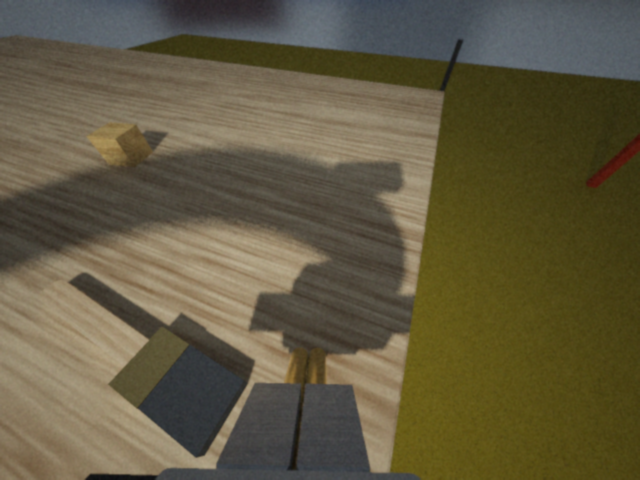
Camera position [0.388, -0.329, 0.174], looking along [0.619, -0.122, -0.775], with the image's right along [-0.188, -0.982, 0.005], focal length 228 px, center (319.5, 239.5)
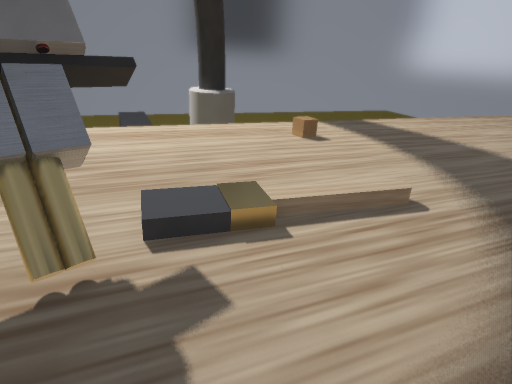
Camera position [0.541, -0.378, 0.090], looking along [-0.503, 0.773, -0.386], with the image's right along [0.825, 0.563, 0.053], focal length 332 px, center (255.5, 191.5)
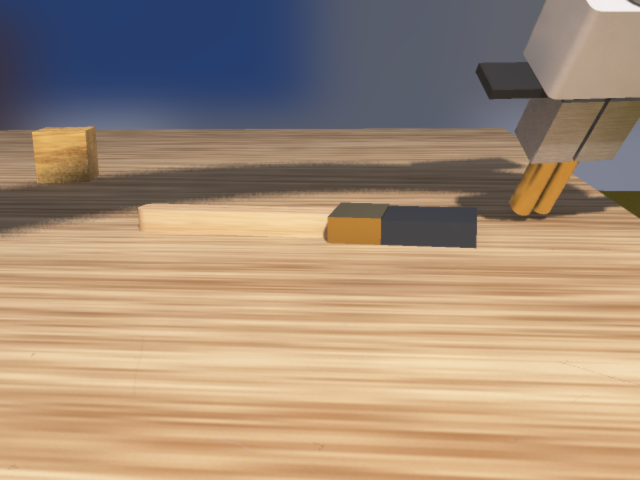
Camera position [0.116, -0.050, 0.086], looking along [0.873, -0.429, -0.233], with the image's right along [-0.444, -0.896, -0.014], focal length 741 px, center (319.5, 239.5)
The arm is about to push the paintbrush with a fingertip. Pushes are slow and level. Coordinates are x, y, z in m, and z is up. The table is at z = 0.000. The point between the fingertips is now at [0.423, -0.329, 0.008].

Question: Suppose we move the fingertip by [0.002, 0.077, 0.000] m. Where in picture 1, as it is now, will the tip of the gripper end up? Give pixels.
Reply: [185, 379]

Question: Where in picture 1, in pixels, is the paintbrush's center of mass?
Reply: [140, 353]

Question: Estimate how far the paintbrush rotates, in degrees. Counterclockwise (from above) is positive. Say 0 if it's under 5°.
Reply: -17
